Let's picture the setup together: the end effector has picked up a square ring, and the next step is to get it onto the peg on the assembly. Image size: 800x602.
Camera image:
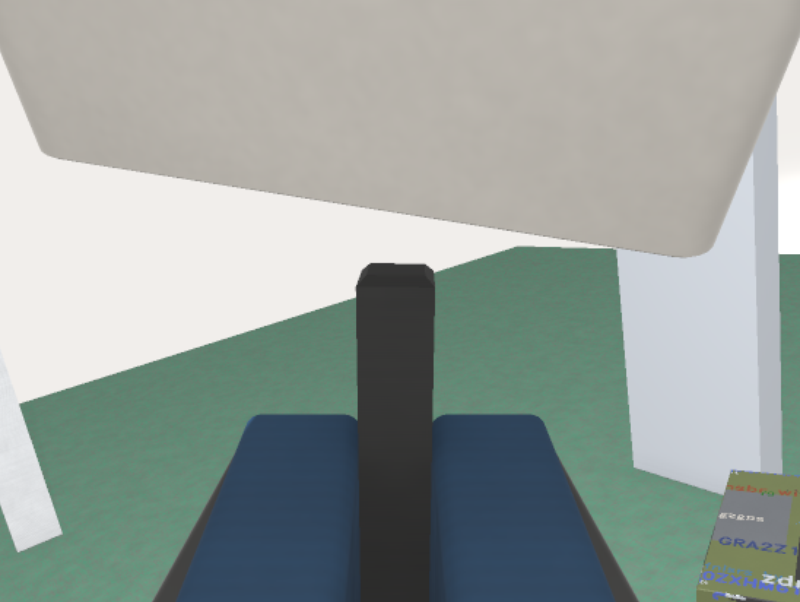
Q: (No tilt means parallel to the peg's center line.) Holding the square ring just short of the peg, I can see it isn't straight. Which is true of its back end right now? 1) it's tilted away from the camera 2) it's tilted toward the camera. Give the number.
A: 2

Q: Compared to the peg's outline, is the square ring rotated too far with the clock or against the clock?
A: with

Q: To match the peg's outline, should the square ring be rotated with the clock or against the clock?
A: against

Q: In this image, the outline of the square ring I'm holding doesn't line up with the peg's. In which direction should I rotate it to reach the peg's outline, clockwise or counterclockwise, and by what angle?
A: Counterclockwise, 13°.

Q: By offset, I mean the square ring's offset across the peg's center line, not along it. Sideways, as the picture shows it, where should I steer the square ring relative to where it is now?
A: Further left
